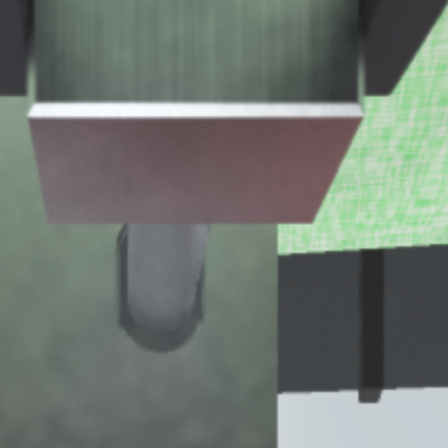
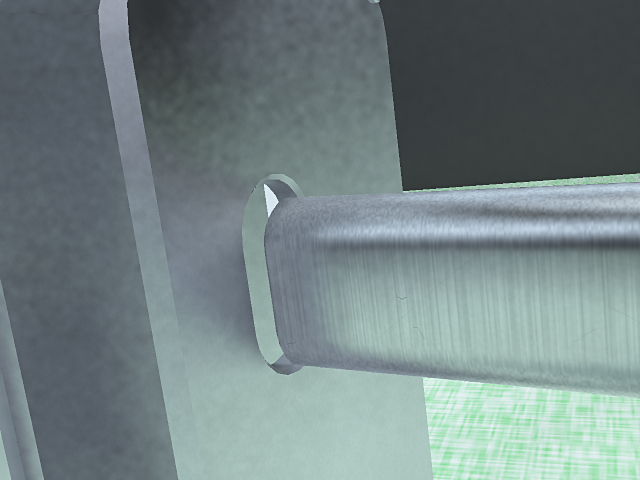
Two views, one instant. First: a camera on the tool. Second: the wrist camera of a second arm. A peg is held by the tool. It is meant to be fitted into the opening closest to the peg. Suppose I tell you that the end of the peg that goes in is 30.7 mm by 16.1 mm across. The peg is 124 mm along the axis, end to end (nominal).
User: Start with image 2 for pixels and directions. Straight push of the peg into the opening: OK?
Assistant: Yes. It's lined up and straight, so push it straight in.
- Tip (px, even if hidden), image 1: x=160, y=272
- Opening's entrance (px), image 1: x=160, y=278
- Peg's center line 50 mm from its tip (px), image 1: x=169, y=187
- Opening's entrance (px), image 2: x=285, y=274
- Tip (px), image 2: x=291, y=281
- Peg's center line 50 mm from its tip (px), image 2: x=576, y=289
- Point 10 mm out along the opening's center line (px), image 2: x=332, y=275
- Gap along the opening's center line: 1 mm
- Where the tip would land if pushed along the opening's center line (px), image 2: x=286, y=281
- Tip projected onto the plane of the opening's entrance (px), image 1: x=160, y=273
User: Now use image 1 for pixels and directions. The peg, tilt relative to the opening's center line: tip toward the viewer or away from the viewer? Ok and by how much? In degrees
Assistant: 0.0 degrees
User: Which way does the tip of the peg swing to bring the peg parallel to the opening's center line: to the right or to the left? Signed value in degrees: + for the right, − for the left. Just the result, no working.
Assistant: 0.0
